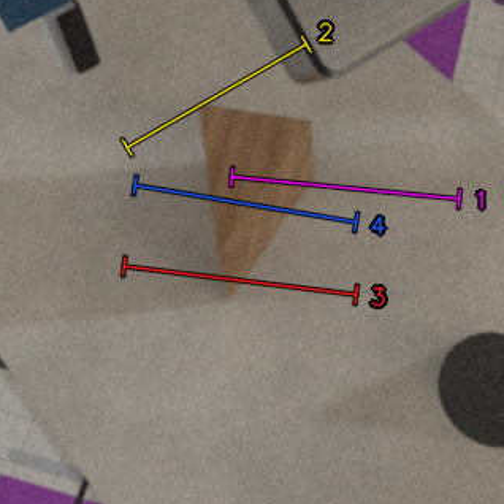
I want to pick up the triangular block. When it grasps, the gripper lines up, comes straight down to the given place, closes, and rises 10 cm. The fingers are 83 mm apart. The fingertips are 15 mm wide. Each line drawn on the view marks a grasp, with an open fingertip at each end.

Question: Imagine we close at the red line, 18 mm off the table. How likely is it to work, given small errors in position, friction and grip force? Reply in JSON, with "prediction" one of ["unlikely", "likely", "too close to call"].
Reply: {"prediction": "likely"}
